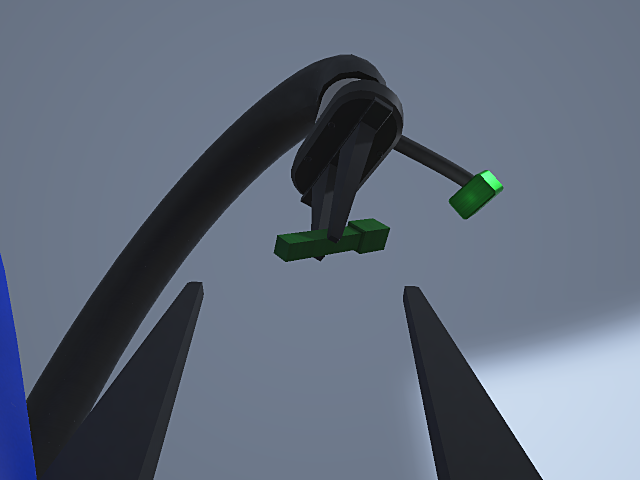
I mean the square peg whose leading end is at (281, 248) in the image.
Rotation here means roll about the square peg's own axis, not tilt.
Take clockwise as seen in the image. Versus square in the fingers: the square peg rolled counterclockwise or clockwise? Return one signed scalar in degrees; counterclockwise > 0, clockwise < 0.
28

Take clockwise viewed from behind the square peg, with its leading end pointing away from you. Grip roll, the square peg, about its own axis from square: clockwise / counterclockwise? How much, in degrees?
28 deg clockwise

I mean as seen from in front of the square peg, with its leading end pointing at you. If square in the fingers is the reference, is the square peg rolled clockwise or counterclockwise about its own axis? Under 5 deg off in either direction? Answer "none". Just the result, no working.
counterclockwise

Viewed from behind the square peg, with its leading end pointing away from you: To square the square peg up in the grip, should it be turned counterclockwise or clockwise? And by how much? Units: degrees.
28 deg counterclockwise
